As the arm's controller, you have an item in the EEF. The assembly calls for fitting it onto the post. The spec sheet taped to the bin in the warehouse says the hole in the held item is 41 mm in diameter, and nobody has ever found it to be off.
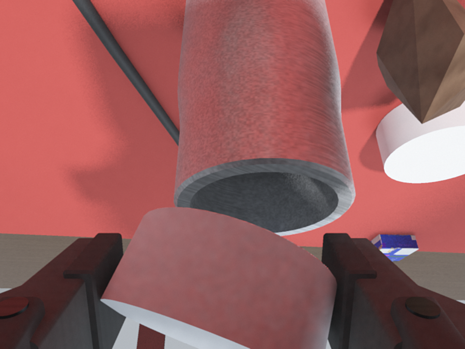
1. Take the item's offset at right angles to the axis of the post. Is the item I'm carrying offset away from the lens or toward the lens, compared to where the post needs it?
It's offset away from the lens.
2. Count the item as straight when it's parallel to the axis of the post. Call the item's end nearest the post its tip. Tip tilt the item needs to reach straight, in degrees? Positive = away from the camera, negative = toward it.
-2.8°
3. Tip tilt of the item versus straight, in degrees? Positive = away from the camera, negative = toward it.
+2.8°
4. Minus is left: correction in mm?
6.5 mm
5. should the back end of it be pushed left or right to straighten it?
right
